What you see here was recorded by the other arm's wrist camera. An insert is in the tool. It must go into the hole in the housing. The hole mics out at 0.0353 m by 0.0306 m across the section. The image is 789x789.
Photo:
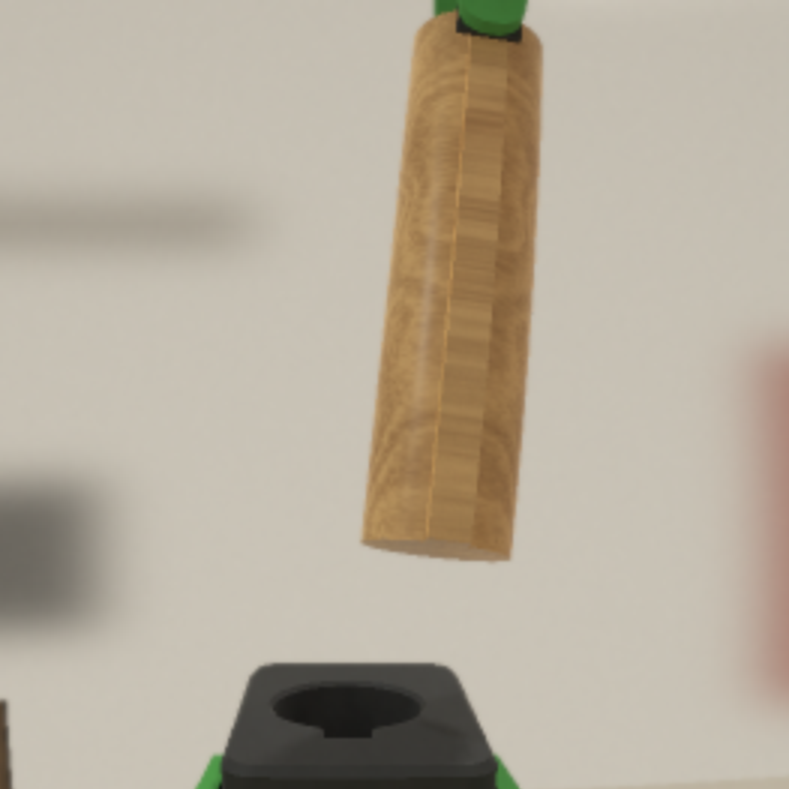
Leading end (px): [435, 550]
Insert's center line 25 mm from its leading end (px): [448, 425]
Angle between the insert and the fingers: 0°
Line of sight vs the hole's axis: 72°
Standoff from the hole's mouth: 32.4 mm
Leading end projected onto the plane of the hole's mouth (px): [431, 710]
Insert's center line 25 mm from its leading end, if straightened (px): [438, 421]

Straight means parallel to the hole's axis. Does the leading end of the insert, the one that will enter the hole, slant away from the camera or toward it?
toward

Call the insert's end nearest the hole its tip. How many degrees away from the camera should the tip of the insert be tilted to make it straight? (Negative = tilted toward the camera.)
13°

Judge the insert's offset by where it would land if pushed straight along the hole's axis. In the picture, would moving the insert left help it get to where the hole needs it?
Yes

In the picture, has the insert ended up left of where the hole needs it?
No

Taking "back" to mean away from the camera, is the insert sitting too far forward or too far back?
too far forward

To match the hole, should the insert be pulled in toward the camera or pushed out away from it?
Pushed out

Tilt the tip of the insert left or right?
Right
